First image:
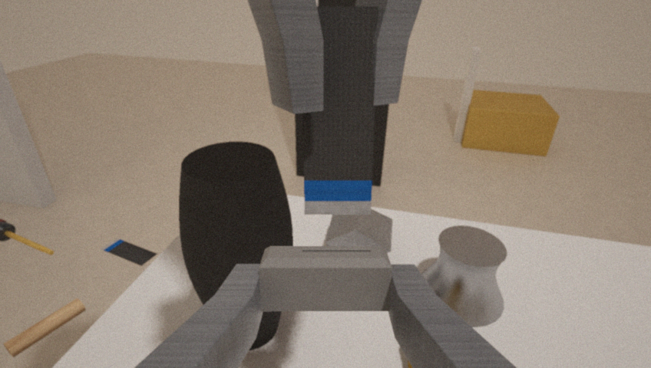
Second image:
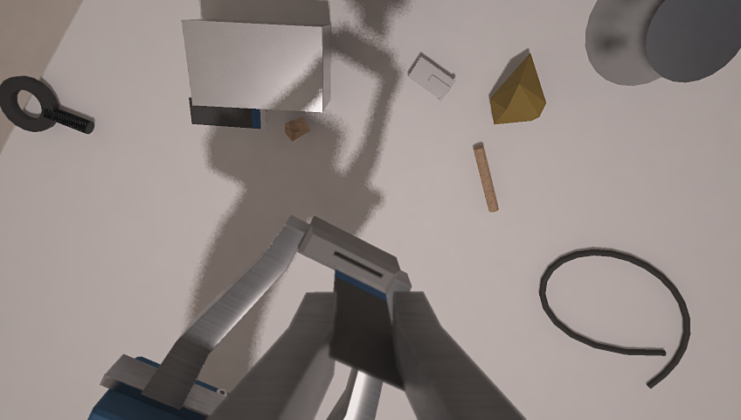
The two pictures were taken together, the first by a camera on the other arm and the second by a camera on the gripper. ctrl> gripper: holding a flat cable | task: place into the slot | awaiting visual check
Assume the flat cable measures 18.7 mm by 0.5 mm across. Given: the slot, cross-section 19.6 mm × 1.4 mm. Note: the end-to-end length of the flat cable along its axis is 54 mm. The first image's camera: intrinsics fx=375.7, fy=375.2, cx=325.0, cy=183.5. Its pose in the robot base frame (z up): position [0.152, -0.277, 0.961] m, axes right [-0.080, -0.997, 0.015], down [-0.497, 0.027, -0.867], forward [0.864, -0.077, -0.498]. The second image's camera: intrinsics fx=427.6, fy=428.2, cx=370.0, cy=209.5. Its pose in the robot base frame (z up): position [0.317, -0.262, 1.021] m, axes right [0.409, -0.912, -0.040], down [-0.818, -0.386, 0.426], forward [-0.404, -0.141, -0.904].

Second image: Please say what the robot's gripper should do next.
It's lined up and straight, so slide it straight in.
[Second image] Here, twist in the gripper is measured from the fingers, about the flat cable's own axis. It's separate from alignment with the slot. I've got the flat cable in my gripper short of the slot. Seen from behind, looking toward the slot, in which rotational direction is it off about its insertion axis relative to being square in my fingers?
Clockwise
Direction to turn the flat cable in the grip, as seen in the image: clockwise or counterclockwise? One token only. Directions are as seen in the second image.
counterclockwise
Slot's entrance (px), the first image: (336, 250)
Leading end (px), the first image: (337, 214)
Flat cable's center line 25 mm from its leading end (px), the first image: (338, 125)
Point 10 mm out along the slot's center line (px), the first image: (336, 218)
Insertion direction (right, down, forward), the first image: [0.00, 0.96, 0.29]
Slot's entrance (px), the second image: (358, 264)
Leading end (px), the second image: (360, 277)
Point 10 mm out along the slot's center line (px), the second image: (359, 275)
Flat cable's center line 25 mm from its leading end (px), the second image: (362, 311)
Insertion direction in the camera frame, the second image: [-0.05, -0.23, 0.97]
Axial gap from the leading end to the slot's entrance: 11.3 mm
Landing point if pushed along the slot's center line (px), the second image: (359, 265)
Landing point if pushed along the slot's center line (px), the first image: (337, 250)
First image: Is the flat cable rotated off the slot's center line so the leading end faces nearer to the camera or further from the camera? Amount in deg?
0°
